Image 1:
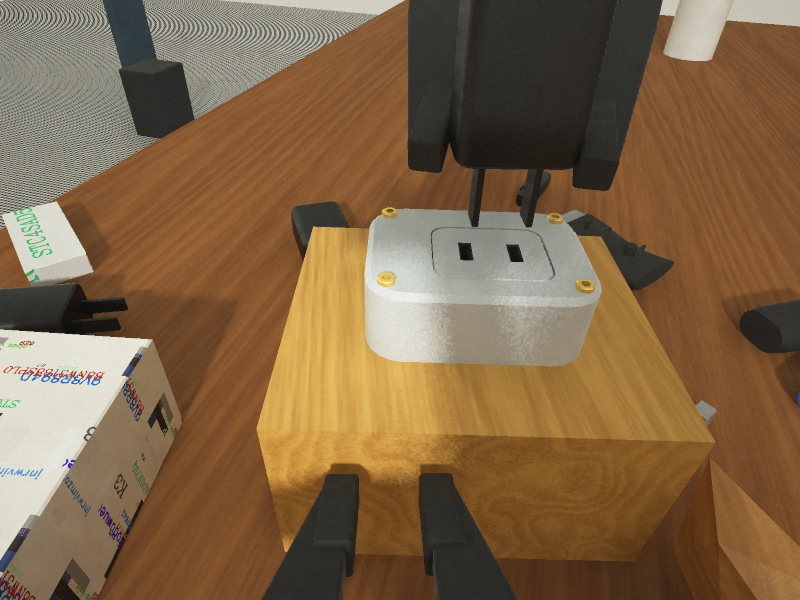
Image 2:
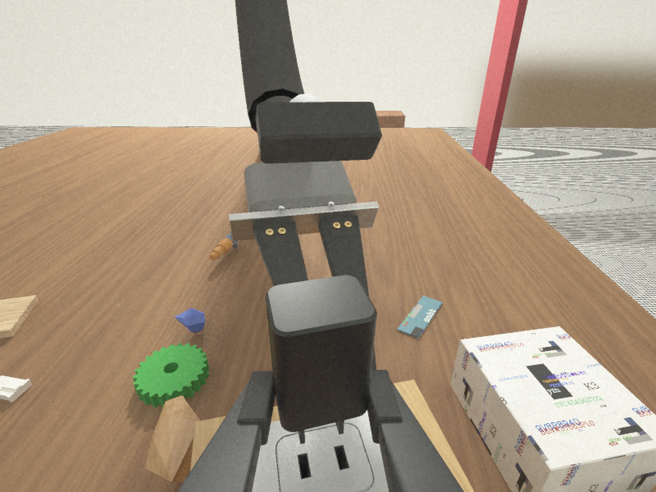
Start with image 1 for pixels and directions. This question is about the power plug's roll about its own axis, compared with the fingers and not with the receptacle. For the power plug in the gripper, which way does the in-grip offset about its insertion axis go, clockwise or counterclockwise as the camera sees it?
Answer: counterclockwise
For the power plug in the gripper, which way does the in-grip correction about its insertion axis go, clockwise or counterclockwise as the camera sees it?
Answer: clockwise
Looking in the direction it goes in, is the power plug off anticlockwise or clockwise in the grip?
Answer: anticlockwise
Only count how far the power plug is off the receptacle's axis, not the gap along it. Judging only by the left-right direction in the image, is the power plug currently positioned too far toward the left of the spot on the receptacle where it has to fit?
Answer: No
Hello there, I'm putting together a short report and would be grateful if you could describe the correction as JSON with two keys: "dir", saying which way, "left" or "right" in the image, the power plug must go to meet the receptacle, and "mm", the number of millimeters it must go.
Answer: {"dir": "left", "mm": 1}
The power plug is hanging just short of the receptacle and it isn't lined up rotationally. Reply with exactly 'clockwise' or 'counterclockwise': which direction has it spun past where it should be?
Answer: counterclockwise
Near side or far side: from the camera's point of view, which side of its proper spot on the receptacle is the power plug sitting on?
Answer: Near side
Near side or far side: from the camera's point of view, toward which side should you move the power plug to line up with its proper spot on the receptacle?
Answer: Far side
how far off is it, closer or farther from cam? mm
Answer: closer, 3 mm
